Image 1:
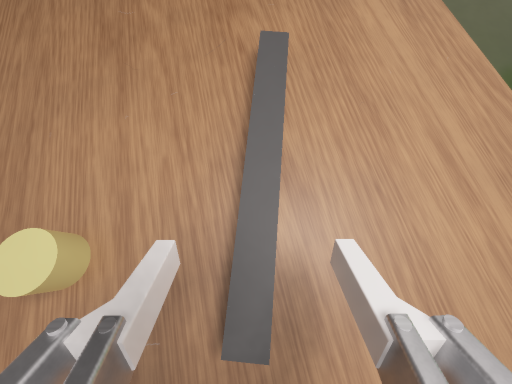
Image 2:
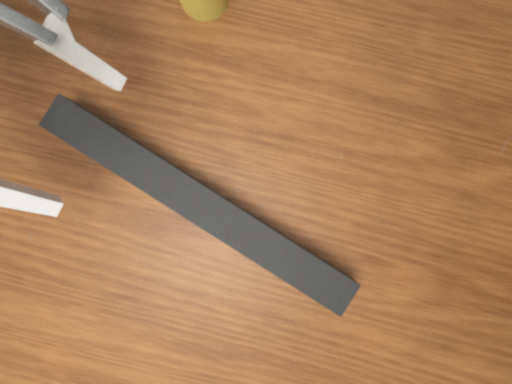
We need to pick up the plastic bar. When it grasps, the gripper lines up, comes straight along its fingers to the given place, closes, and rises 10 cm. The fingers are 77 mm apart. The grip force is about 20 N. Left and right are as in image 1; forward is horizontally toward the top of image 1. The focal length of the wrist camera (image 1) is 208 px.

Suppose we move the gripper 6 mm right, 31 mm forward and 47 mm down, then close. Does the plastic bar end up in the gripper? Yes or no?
Yes

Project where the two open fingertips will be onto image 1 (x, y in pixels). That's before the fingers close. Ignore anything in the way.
(212, 211) and (313, 211)

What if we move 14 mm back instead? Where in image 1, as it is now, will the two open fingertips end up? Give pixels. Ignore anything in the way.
(174, 284) and (335, 283)

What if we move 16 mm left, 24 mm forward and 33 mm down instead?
(175, 217) and (287, 217)

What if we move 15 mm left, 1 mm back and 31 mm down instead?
(172, 255) and (292, 255)

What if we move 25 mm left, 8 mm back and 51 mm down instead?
(166, 266) and (273, 265)

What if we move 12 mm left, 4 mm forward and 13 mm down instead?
(166, 246) and (303, 245)

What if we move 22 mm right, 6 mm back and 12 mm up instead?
(216, 266) and (392, 265)

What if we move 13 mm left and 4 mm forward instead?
(153, 244) and (306, 244)
